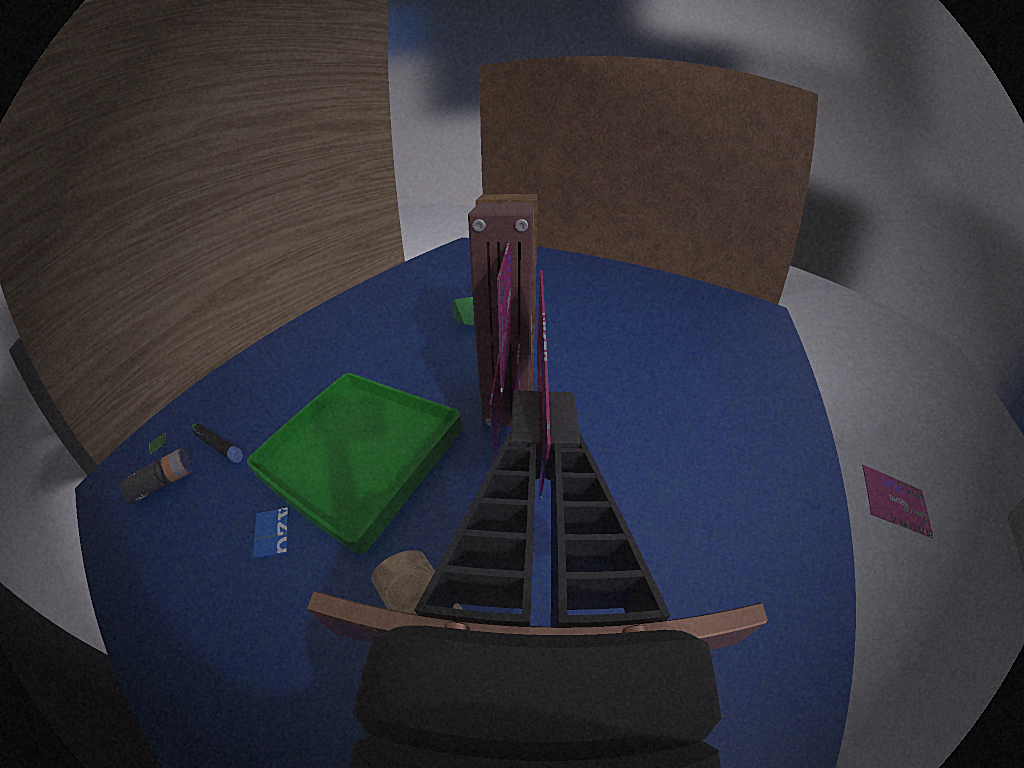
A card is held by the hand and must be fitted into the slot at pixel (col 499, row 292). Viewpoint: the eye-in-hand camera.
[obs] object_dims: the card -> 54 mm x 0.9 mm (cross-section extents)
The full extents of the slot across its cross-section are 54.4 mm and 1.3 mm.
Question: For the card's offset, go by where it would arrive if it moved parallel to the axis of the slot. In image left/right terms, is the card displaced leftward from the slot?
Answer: No
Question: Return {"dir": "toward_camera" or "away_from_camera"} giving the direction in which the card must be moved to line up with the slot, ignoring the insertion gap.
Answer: {"dir": "toward_camera"}
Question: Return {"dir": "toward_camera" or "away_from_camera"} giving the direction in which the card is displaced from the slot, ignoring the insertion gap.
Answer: {"dir": "away_from_camera"}
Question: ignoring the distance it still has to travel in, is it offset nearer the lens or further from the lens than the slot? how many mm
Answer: further from the lens, 4.9 mm
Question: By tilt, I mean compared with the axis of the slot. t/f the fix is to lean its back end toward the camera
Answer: true
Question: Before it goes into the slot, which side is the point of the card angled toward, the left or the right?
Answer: It's angled toward the left.
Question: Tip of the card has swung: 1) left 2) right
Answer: 1
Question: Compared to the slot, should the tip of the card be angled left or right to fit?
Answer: Right.
